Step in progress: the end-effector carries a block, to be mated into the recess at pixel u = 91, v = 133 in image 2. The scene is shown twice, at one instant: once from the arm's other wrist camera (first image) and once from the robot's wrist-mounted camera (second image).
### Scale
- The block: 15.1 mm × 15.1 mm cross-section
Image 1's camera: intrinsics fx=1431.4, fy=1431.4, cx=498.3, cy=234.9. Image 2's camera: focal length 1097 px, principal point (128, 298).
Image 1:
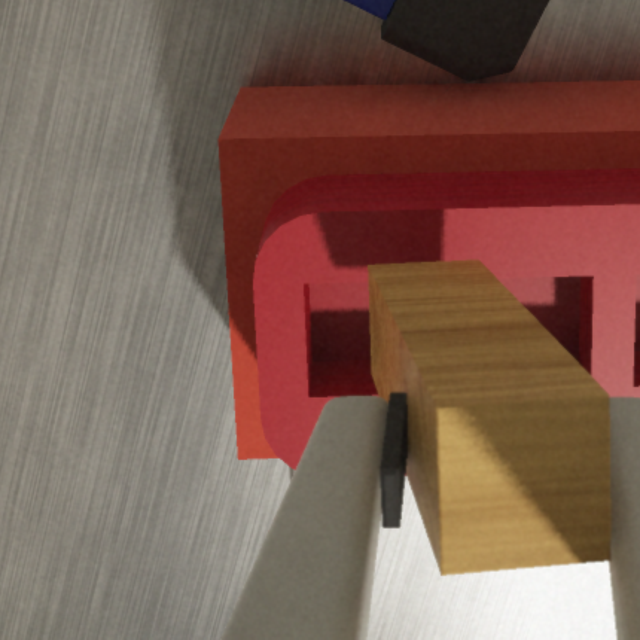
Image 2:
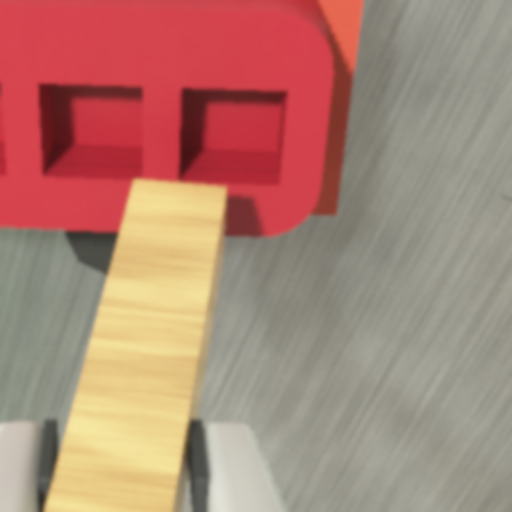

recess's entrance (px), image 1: (532, 334)
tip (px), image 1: (425, 316)
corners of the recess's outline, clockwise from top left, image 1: (471, 279), (593, 275), (591, 388), (472, 392)
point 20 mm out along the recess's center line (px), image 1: (547, 389)
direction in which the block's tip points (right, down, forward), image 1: [-0.17, -0.14, 0.97]
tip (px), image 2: (179, 218)
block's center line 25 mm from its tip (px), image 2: (157, 322)
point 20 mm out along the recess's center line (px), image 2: (77, 188)
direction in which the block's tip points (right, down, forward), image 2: [0.17, -0.68, 0.71]
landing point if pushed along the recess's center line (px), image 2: (182, 180)
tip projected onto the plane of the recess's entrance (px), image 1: (422, 283)

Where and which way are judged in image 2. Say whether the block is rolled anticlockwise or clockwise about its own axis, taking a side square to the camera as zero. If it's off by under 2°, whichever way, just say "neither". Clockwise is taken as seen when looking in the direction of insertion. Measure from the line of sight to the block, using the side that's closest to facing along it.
anticlockwise

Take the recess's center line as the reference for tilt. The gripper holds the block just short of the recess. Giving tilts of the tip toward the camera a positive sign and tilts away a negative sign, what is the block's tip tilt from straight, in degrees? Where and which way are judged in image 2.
+10°

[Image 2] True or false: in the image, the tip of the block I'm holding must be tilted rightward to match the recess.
False

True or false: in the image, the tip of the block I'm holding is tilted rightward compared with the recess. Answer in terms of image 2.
True

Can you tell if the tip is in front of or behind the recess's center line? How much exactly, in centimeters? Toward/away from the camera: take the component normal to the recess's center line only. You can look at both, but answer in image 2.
0.63 cm behind

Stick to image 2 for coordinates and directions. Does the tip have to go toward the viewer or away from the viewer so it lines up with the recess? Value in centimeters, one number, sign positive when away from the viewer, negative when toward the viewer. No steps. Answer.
-0.63
